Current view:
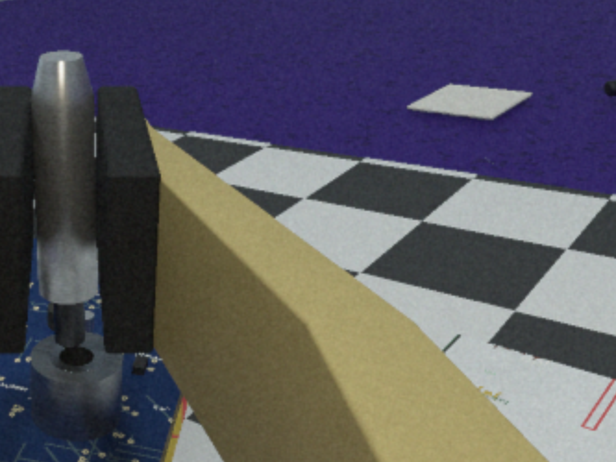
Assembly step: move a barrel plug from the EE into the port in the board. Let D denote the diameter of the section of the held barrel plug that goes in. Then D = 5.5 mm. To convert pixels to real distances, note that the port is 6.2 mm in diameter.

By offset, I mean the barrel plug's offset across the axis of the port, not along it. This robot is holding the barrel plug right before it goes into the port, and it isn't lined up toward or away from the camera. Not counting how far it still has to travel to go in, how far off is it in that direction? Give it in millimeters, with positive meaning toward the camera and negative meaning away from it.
-2.3 mm
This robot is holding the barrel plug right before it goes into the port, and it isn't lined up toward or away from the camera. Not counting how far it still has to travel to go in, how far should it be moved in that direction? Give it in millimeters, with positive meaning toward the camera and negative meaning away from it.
+2.3 mm
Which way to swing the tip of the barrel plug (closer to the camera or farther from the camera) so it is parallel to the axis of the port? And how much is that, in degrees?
0°
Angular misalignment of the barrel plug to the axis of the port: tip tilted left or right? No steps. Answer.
Right
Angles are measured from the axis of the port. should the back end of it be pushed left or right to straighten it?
right
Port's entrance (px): (76, 356)
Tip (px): (70, 342)
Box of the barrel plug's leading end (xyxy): [59, 336, 80, 348]
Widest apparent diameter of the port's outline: 35 px
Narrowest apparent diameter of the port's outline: 20 px
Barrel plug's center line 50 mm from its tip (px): (61, 73)
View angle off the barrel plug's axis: 57°
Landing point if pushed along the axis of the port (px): (70, 349)
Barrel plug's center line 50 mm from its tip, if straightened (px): (70, 73)
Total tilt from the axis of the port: 2°
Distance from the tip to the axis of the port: 2.6 mm
